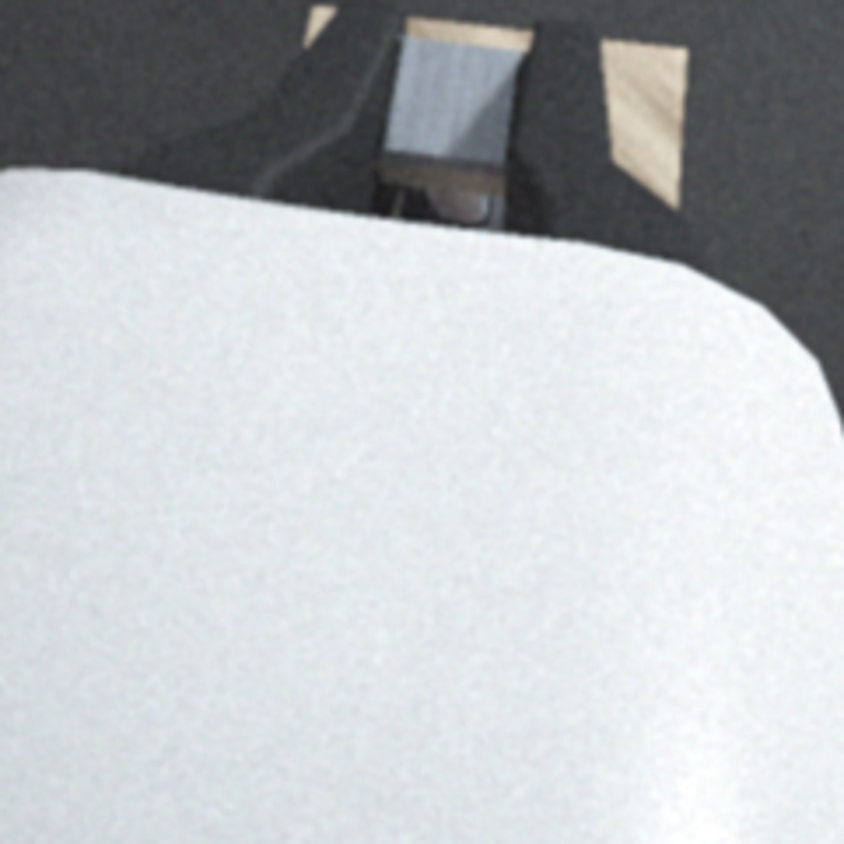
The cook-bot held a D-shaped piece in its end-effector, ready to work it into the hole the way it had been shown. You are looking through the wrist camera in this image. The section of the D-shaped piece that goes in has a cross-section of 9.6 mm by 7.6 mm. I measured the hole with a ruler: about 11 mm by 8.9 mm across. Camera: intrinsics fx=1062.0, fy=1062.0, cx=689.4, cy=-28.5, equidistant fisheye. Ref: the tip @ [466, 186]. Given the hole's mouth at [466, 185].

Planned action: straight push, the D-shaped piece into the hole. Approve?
Yes. It's lined up and straight, so push it straight in.
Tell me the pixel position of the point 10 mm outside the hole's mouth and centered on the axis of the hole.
[462, 158]
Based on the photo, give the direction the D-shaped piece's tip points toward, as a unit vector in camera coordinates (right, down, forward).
[-0.14, 0.49, 0.86]
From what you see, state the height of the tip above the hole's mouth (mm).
0.2
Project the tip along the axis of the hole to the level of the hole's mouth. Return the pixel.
[466, 187]
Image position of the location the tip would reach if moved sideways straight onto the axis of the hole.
[466, 185]
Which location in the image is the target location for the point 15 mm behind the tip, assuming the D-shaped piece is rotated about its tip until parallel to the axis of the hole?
[459, 144]
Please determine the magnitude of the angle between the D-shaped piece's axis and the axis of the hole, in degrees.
0.2
